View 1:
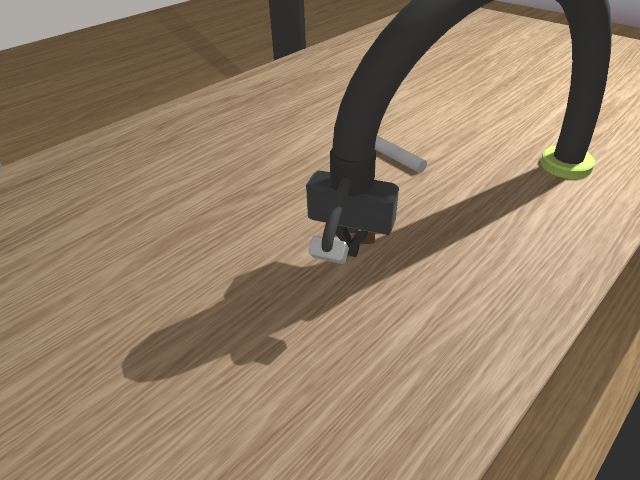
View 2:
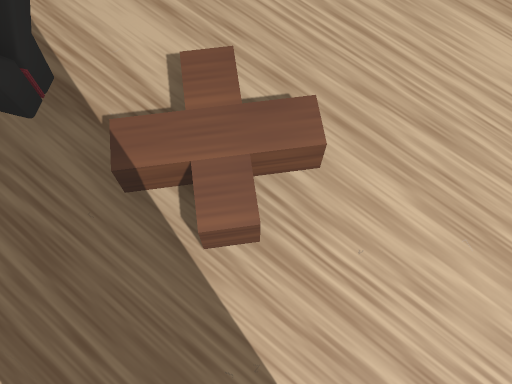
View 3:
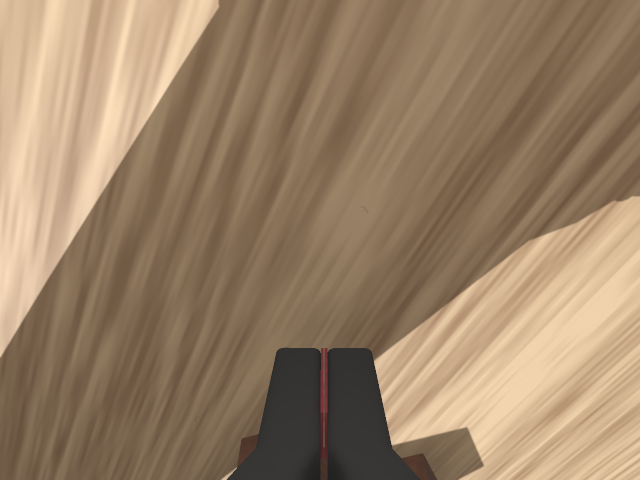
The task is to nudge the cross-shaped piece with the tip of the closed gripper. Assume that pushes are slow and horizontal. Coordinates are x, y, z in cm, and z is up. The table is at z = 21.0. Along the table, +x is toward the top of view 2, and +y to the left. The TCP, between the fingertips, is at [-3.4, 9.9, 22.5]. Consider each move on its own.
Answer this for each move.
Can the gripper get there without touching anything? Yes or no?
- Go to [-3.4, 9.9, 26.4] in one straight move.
Yes
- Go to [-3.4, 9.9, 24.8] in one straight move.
Yes
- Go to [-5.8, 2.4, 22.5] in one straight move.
No
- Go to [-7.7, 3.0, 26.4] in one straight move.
Yes
